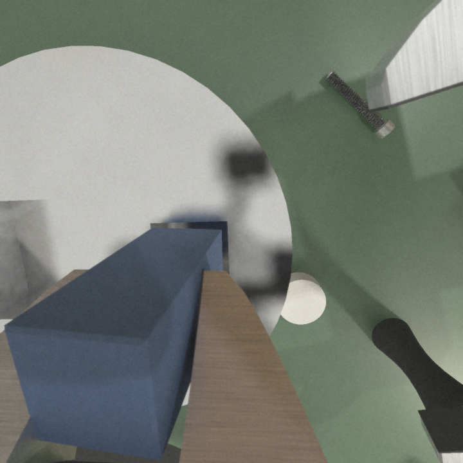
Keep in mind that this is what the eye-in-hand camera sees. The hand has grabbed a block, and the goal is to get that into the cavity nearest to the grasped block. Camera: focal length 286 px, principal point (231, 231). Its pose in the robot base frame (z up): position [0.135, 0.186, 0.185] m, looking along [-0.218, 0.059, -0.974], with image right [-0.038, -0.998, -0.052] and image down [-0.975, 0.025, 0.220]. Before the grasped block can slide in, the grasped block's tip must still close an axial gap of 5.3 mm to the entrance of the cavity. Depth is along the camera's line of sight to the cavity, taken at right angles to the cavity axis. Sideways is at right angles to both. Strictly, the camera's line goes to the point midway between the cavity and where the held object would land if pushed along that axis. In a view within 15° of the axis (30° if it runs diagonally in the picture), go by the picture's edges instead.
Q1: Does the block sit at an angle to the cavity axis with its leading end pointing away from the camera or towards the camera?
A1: towards
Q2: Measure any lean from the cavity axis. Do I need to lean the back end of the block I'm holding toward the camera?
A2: Yes.
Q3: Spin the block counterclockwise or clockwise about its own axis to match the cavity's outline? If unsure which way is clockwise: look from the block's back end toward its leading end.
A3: counterclockwise
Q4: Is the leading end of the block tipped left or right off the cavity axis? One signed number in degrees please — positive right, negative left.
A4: 3
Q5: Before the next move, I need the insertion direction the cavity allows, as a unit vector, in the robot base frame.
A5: [0.00, 0.00, -1.00]
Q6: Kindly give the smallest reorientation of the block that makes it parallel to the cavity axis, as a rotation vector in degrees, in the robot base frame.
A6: [7, 4, 0]
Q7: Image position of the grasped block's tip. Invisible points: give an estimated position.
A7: (189, 261)
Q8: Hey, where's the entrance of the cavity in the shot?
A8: (191, 259)
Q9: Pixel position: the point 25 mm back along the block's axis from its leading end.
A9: (168, 287)
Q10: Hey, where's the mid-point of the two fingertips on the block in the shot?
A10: (155, 277)
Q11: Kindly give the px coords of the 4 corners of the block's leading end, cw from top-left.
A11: (155, 228), (220, 231), (221, 292), (161, 288)
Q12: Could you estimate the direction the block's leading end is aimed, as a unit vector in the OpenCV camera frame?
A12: [0.16, -0.29, 0.94]
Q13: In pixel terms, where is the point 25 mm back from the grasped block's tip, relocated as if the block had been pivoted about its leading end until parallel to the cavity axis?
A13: (175, 283)
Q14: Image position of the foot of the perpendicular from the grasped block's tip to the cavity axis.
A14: (188, 263)
